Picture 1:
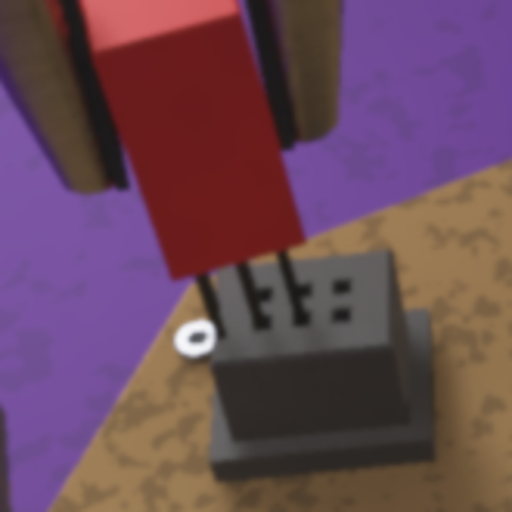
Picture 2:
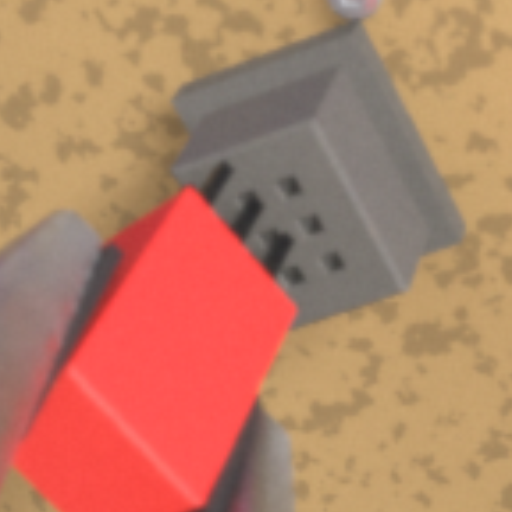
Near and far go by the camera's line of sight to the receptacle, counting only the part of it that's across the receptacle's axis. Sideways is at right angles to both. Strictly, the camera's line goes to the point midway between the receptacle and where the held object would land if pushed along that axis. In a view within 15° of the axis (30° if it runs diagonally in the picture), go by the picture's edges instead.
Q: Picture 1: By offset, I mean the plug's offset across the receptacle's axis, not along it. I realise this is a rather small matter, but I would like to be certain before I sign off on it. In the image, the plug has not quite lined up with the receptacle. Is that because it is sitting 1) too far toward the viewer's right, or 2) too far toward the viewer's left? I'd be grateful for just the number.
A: 2
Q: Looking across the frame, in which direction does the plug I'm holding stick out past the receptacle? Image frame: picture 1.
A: To the left.
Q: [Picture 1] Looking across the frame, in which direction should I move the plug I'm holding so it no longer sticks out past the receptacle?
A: To the right.
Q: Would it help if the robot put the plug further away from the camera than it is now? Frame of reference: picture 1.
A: Yes
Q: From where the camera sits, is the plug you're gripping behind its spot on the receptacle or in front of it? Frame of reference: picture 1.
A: In front
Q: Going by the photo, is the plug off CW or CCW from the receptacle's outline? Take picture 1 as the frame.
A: It's off 12° CCW.
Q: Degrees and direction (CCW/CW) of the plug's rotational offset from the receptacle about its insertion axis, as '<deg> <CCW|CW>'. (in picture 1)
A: 12 CCW
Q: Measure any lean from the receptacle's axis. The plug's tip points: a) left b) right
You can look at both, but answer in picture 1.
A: b
